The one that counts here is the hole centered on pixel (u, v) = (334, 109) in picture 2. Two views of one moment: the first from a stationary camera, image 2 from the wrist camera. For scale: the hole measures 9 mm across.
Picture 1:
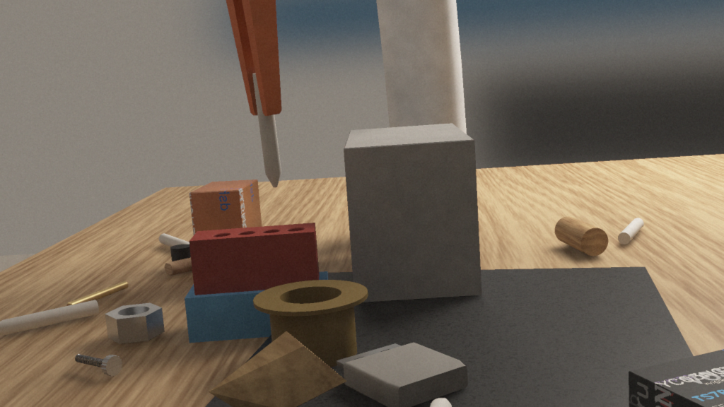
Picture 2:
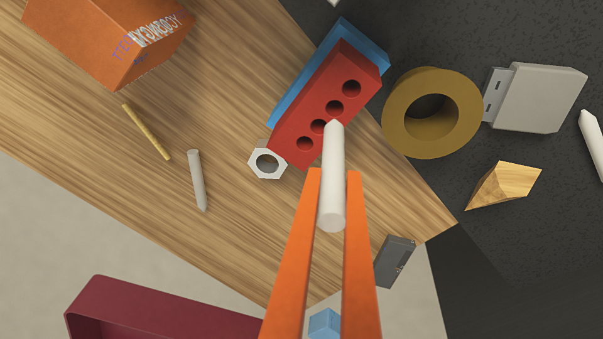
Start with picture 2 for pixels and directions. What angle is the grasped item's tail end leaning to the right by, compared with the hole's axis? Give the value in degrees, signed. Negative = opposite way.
+2
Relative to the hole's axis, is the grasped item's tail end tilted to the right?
Yes
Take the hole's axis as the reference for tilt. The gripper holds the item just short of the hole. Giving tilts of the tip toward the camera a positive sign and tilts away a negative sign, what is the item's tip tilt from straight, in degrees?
+4°
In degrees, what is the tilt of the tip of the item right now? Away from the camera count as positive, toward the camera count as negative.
-4°
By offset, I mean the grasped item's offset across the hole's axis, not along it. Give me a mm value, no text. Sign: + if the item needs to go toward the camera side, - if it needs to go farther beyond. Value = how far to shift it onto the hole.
-5
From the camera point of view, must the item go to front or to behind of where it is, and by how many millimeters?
To behind, 5 mm
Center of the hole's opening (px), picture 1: (270, 231)
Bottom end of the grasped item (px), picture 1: (275, 187)
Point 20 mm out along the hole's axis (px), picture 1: (267, 193)
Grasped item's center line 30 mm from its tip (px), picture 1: (268, 130)
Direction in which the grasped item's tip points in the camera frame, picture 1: [0.10, 0.97, 0.23]
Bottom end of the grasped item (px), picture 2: (334, 121)
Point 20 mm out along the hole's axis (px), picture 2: (332, 127)
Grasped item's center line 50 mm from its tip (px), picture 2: (332, 200)
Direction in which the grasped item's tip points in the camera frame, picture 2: [0.09, -0.62, 0.78]
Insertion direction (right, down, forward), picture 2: [0.13, -0.56, 0.82]
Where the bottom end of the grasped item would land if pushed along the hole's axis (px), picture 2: (336, 100)
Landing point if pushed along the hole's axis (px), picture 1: (278, 229)
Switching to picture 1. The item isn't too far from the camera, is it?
Yes, it is.
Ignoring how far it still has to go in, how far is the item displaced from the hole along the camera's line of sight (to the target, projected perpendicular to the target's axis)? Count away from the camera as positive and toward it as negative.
+2 mm
